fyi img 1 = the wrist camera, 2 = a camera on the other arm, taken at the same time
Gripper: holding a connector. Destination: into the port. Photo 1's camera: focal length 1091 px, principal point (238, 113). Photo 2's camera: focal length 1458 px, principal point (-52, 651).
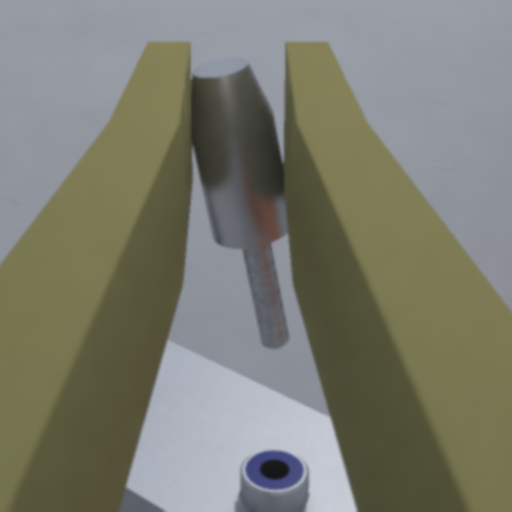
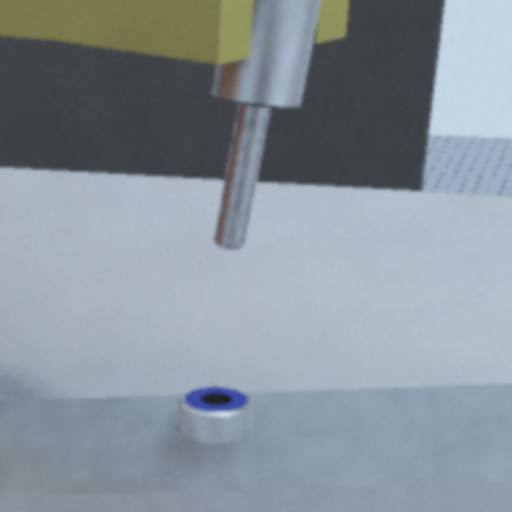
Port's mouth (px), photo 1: (274, 469)
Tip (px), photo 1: (276, 343)
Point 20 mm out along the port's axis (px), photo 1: (276, 352)
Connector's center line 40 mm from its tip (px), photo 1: (221, 72)
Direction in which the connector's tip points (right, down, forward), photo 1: [0.18, 0.92, 0.35]
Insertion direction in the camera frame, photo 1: [0.00, 0.93, 0.37]
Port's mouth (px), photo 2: (216, 399)
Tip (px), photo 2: (228, 247)
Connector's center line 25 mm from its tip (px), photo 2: (267, 39)
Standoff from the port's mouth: 21.0 mm
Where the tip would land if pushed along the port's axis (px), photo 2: (219, 400)
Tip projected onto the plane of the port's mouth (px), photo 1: (274, 466)

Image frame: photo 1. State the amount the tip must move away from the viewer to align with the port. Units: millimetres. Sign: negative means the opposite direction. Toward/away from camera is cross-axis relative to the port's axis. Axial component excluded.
-0.6

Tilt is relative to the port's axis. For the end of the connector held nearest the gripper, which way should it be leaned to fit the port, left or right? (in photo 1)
right
